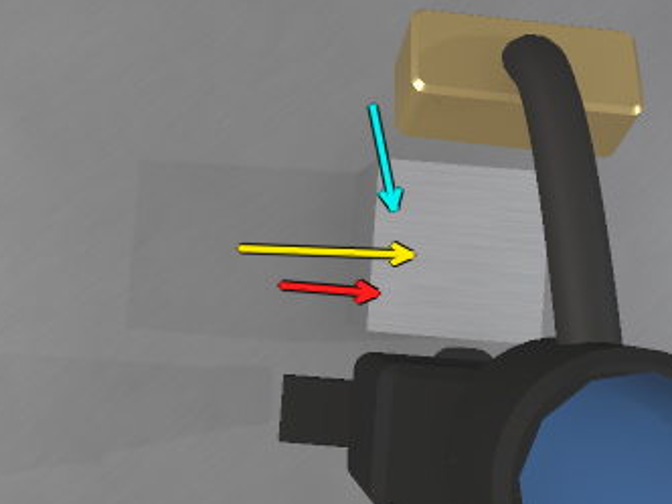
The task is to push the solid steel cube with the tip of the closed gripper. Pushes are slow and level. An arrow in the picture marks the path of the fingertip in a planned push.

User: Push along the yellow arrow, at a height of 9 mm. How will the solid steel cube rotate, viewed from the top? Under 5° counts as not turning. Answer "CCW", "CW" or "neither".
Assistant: neither
